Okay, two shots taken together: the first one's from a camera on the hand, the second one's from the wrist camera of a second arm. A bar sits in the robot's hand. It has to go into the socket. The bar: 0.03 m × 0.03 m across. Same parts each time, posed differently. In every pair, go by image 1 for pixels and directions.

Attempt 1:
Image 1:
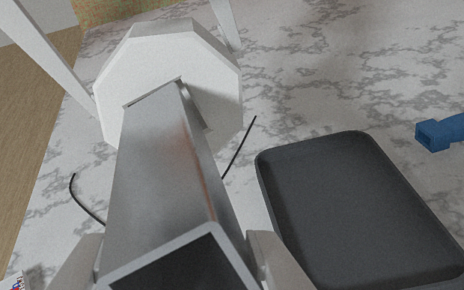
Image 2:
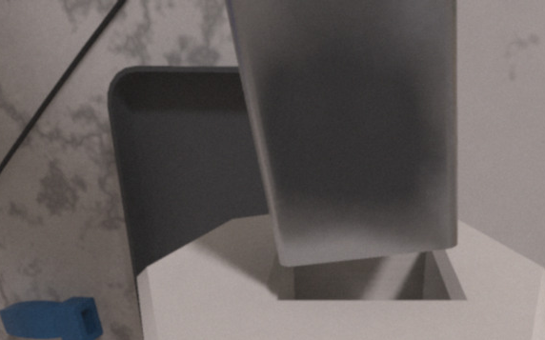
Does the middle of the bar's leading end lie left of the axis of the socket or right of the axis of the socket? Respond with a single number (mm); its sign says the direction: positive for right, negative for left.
-2.3
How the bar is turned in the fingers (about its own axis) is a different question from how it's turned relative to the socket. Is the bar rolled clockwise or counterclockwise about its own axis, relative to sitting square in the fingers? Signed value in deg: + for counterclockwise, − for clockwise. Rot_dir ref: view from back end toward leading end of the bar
29
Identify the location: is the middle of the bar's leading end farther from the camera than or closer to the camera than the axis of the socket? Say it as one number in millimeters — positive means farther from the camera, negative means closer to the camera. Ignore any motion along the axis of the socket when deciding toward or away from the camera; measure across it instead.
-3.2
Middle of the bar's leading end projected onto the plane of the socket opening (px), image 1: (164, 112)
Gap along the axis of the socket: 9.6 mm

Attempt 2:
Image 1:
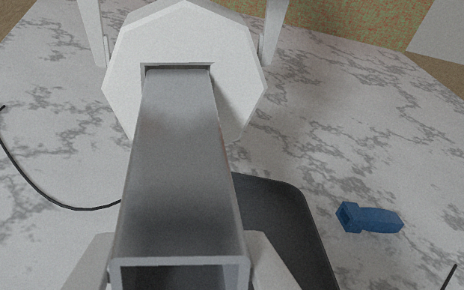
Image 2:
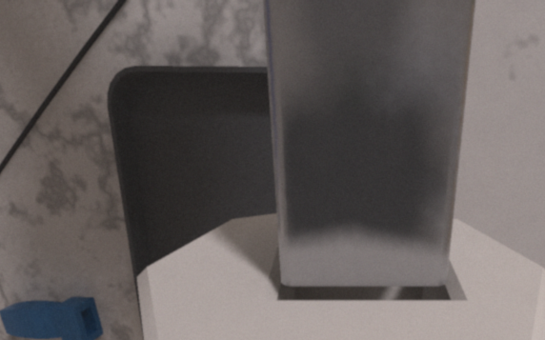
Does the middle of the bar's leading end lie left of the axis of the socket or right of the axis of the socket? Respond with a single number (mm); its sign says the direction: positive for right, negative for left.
0.0
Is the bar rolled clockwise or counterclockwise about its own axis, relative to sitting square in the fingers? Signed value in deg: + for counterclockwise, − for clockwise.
0
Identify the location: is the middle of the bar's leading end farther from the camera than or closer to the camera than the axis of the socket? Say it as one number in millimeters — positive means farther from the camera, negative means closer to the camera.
0.0
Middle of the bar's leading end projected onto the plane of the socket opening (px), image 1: (177, 97)
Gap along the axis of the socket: 1.3 mm
